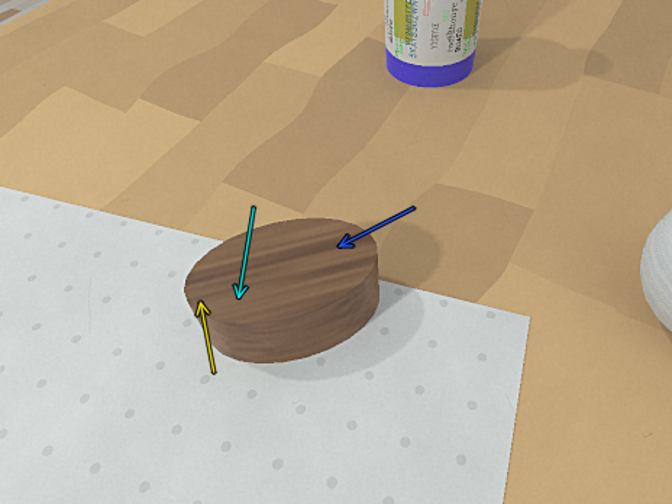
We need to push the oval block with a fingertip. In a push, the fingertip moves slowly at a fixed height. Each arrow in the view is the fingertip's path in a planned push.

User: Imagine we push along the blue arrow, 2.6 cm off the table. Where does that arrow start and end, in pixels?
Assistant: From [413, 208] to [339, 246]

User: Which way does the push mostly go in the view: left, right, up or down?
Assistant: left

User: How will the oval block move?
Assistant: It slides along with almost no turn.
